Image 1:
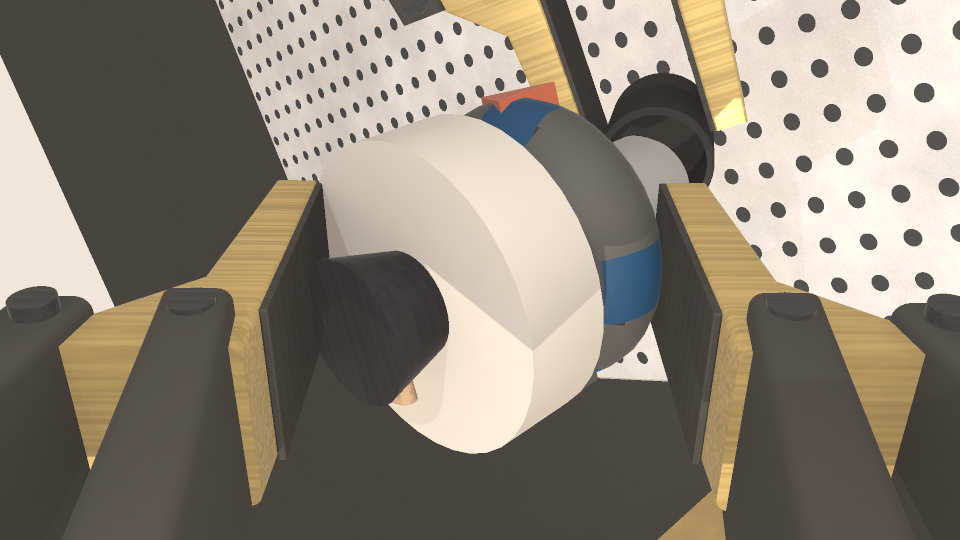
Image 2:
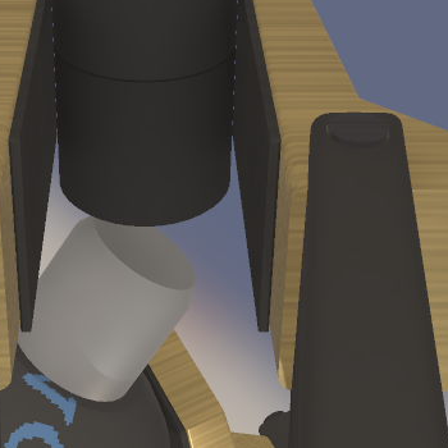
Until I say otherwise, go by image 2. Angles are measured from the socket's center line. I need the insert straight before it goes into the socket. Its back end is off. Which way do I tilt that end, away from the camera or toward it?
Away from the camera.
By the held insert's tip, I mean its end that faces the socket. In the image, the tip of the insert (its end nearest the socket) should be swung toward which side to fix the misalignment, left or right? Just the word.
left
